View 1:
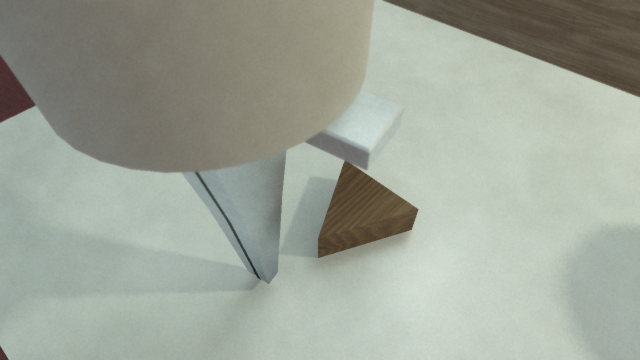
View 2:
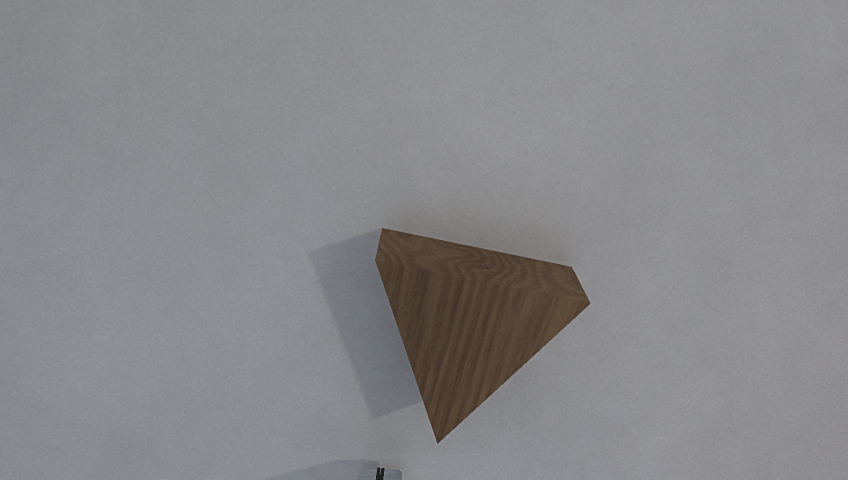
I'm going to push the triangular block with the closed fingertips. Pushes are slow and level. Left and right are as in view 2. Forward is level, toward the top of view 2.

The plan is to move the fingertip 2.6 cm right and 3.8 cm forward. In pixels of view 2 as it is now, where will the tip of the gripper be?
(480, 359)

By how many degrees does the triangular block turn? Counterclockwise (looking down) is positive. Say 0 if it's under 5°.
22

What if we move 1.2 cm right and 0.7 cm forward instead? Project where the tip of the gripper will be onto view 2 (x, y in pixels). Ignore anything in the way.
(426, 457)

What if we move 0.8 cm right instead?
(410, 476)
